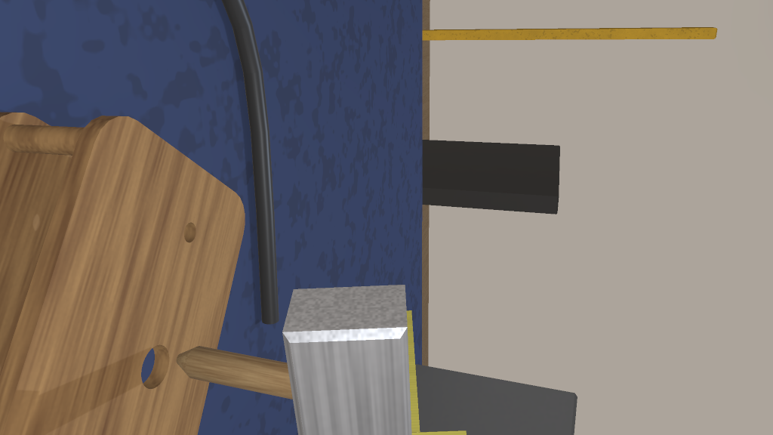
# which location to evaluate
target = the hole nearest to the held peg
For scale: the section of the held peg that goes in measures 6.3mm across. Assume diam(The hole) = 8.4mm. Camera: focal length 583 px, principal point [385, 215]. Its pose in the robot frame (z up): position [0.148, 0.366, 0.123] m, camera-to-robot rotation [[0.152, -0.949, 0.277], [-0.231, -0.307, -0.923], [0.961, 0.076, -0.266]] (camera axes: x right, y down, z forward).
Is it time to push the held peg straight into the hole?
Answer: No. Shift the held peg 2 mm down in the image and 2 mm towards the camera. Then guide it straight in.
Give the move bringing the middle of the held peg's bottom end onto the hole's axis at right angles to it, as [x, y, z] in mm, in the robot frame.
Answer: [-2.2, 2.4, 0.0]
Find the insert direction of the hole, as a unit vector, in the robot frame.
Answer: [0.00, 0.00, -1.00]
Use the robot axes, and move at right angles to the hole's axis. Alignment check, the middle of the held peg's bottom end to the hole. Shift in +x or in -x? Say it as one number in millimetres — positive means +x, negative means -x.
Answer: -2
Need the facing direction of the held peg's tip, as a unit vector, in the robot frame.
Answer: [0.03, 0.03, -1.00]
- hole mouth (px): [155, 366]
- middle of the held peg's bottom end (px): [179, 358]
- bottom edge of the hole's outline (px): [149, 389]
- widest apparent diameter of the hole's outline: 46 px
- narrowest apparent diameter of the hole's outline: 25 px
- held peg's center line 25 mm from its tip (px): [295, 382]
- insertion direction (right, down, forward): [-0.96, -0.08, 0.27]
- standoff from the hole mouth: 3 mm
